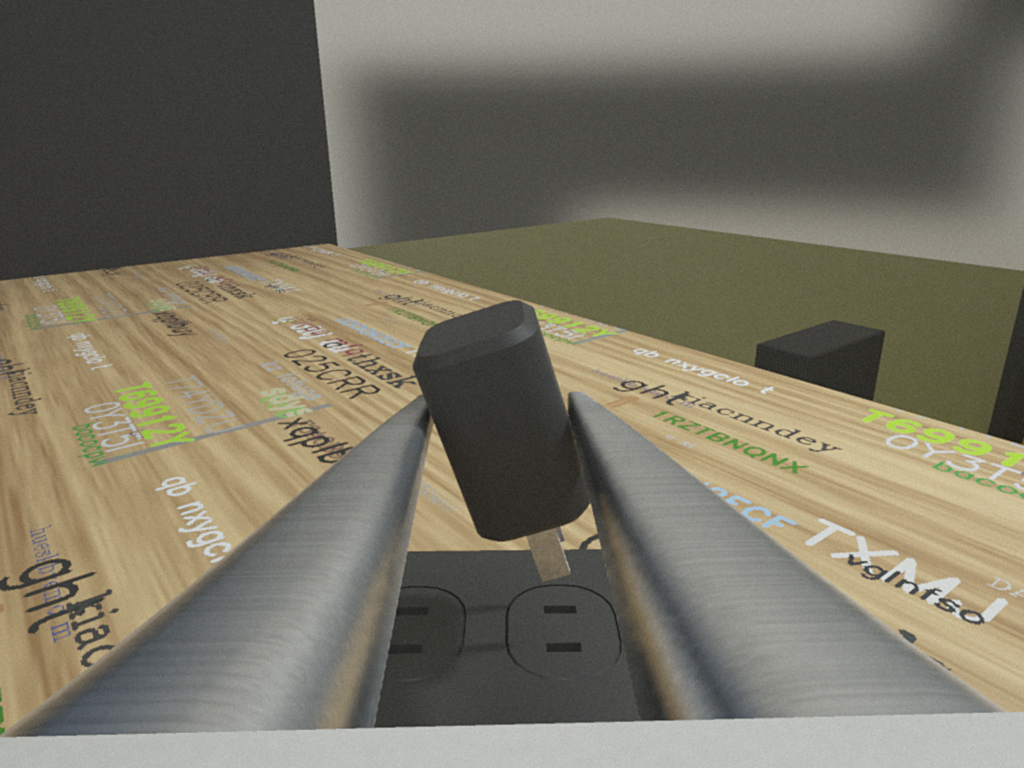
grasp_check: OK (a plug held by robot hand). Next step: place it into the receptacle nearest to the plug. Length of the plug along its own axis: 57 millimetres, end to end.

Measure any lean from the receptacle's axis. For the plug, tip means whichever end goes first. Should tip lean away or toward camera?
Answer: toward
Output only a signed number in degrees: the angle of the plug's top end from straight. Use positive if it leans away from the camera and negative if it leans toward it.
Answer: -2
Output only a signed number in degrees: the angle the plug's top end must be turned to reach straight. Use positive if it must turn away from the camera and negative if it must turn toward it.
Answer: 2
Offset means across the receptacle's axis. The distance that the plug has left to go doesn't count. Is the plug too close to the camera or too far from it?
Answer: Too far
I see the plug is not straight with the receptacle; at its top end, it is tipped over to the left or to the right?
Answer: It is tipped to the left.
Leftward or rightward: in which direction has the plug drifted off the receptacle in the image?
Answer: Leftward
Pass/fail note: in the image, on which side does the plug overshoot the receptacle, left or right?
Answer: Left
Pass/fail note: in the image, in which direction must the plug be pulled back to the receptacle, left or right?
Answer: Right
